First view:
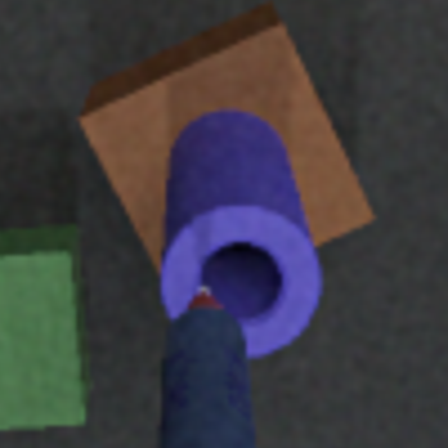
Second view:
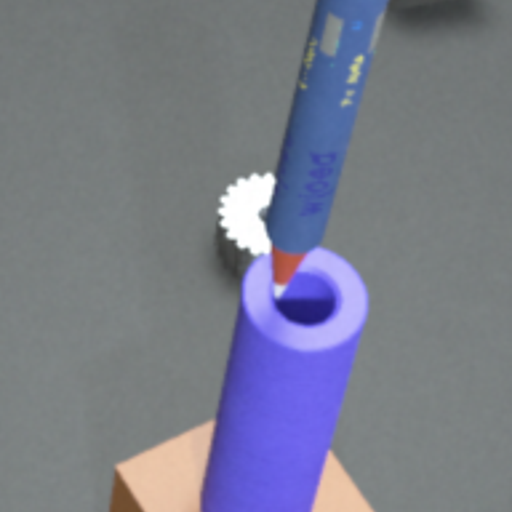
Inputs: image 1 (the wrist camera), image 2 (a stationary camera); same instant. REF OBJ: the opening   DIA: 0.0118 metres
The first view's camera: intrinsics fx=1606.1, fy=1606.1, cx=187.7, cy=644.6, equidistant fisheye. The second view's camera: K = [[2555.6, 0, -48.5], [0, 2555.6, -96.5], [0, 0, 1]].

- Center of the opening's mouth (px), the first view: (240, 283)
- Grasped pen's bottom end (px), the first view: (202, 289)
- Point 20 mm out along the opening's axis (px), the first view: (245, 325)
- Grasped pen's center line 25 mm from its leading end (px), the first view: (204, 352)
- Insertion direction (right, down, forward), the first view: [0.00, -0.49, 0.87]
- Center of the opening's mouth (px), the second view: (305, 296)
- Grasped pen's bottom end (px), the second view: (276, 294)
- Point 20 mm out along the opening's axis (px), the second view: (319, 233)
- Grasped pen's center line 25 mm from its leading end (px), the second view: (295, 220)
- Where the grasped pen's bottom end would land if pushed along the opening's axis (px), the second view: (275, 299)
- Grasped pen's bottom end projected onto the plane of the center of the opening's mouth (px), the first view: (202, 286)

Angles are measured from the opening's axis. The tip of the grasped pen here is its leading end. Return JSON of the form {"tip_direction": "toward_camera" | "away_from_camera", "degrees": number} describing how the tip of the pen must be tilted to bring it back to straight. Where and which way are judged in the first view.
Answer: {"tip_direction": "away_from_camera", "degrees": 2}

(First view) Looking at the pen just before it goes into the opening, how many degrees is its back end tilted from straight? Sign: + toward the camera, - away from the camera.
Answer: -2°

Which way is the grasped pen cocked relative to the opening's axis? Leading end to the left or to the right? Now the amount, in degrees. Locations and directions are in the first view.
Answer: 0°

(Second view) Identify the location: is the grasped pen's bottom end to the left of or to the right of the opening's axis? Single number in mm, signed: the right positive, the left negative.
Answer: -5.0

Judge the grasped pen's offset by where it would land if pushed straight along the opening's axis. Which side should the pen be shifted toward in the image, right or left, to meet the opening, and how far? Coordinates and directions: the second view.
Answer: Right, 5.0 mm

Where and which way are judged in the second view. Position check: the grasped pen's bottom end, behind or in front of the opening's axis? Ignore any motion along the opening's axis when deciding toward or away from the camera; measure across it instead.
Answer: In front
